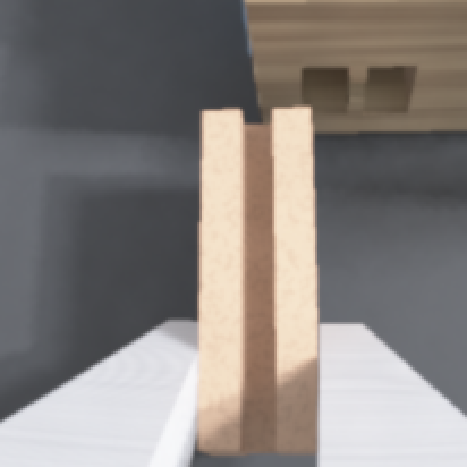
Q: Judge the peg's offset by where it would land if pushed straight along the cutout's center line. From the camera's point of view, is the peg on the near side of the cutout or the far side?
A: The near side.
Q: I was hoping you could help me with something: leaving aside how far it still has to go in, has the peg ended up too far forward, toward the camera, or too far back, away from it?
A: forward
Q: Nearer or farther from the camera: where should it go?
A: farther
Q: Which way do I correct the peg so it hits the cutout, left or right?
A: right
